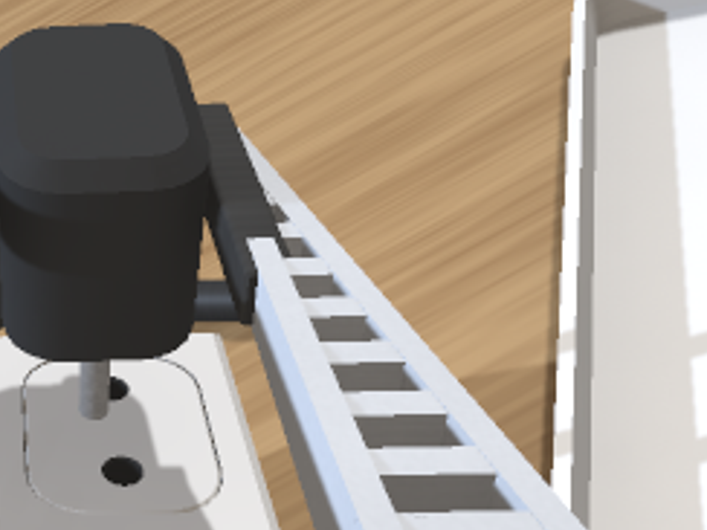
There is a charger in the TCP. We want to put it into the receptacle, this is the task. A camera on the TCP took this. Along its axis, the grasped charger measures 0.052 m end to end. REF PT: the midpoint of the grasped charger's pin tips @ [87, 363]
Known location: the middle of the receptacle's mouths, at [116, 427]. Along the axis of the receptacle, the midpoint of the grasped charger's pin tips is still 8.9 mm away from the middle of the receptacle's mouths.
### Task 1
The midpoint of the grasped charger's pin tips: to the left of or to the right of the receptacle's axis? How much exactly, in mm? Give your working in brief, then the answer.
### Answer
Leading end at [87, 363], receptacle at [116, 427]
Gap along the axis ≈ 8.9 mm
Pushed straight in, it lands at [87, 408]
Its miss has a component of 29.3 px to the left
Scale that way ≈ 6.39 px/mm
Offset = 29.3 / 6.39 = 4.6 mm
=> left, 4.6 mm

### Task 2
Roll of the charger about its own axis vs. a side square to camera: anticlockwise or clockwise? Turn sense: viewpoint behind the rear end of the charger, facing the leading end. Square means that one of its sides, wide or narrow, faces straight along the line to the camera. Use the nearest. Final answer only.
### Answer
anticlockwise

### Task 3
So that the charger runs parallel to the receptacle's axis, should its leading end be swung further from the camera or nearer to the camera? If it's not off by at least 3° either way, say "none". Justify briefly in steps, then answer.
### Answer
If it were straight, the charger would be seen about 52° from end-on
It's seen about 43° from end-on
Its rear end leans 52 - 43 = 9° nearer to the camera, so its leading end points further from the camera
=> nearer

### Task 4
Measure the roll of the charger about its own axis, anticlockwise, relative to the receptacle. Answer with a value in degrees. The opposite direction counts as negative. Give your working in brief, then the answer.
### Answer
Across its leading end, its midline runs from [74, 364] to [100, 363]
Matched to the receptacle, that would run from [74, 364] to [101, 363]
So it's rolled about 1° anticlockwise
=> +1

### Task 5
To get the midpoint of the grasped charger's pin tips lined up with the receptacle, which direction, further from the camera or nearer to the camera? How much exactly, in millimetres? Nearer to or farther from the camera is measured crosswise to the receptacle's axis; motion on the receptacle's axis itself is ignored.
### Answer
nearer, 4.3 mm

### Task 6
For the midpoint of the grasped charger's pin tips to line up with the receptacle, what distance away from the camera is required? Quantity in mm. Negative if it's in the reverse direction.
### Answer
-4.3
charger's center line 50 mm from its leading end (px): [93, 100]
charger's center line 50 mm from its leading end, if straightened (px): [90, 70]
